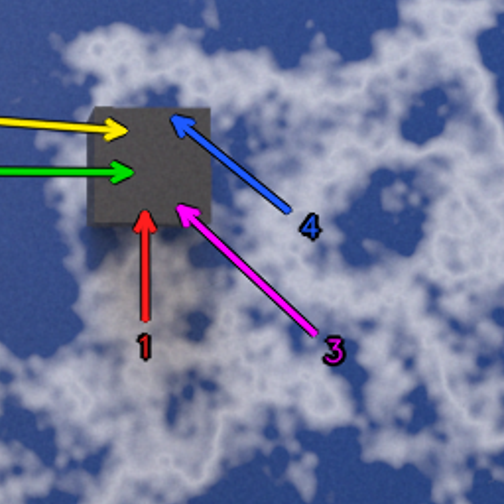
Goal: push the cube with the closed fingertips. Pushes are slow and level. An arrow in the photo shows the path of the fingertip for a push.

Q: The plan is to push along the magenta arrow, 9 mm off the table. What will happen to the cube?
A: It slides along with almost no turn.
